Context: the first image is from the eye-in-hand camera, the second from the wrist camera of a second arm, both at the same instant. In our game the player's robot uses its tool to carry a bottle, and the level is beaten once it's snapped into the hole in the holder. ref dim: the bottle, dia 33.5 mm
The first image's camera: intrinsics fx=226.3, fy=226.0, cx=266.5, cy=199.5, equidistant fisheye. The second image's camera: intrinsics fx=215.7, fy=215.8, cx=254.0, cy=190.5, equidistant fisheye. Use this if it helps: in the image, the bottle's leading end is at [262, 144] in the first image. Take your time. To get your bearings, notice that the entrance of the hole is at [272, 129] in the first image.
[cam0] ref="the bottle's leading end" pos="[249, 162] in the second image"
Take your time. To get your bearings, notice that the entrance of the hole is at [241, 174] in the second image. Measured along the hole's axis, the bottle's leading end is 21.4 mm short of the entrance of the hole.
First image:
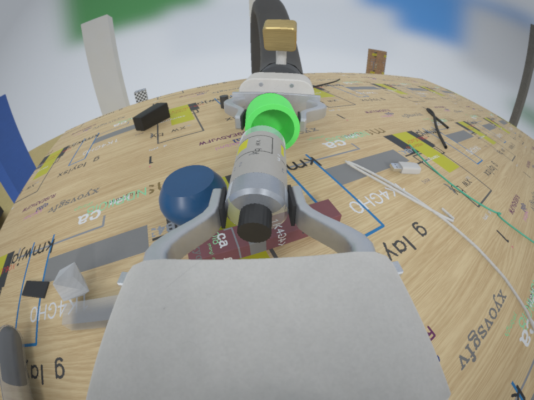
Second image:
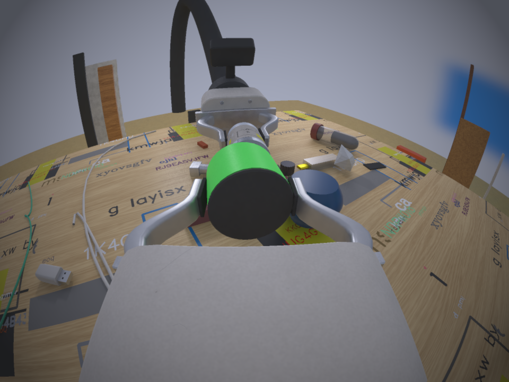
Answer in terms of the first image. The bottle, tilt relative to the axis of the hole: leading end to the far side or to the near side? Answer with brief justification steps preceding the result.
If it were straight, the bottle would be seen about 28° from end-on
It's seen about 32° from end-on
Its rear end leans 32 - 28 = 4° to the far side, so its leading end points to the near side
Answer: near side
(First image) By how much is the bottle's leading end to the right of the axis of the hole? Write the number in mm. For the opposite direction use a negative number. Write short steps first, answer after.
Leading end at [262, 144], hole at [272, 129]
Gap along the axis ≈ 21.4 mm
Pushed straight in, it lands at [261, 132]
Its miss has a component of 11.4 px left
Scale that way ≈ 1.23 px/mm
Offset = 11.4 / 1.23 = 9.3 mm
Answer: -9.3
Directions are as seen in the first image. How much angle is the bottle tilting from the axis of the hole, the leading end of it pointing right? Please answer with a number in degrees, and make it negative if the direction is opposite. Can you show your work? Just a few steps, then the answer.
Leading end at [262, 144]
50 mm back along its center line: [258, 190]
If it were straight, that would be at [266, 185]
The difference has a component of 8.8 px left
At about 1.77 px/mm, that's 8.8 / 1.77 = 5.0 mm
Its rear end leans asin(5.0 / 50) = 6° that way, so its leading end points right
Answer: 6
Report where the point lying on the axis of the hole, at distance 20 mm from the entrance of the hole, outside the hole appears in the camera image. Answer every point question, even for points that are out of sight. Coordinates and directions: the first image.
[274, 140]
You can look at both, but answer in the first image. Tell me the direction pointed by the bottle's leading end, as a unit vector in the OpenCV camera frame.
[0.04, -0.71, 0.70]
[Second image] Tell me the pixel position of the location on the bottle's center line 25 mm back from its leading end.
[246, 151]
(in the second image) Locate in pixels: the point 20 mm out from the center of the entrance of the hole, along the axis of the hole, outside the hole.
[237, 161]
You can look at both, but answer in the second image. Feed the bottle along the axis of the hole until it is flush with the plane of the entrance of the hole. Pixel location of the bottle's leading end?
[255, 176]
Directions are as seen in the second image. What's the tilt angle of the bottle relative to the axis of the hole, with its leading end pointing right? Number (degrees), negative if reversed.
-4
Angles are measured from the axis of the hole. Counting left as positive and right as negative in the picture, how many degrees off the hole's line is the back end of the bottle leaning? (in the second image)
-4°
